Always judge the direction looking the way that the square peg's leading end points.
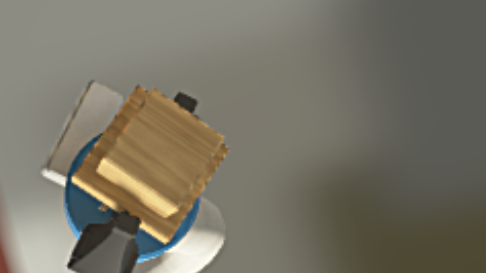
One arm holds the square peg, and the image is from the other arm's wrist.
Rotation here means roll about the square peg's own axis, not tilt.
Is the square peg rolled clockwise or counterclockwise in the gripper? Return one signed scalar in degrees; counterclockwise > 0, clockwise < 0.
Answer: 9
